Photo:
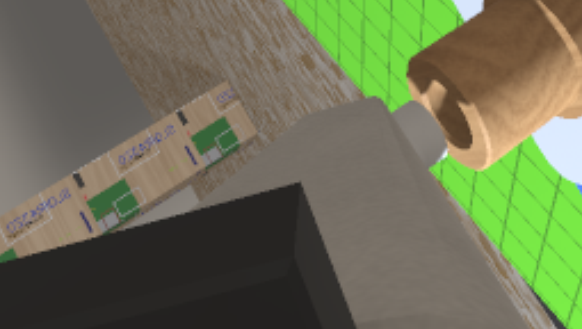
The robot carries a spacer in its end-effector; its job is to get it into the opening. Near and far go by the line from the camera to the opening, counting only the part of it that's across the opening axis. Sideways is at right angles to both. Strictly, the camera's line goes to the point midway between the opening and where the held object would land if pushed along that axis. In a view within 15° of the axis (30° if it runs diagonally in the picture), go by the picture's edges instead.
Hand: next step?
It's lined up and straight, so push it straight in.
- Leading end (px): (426, 128)
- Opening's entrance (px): (445, 113)
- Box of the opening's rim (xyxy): [422, 81, 469, 145]
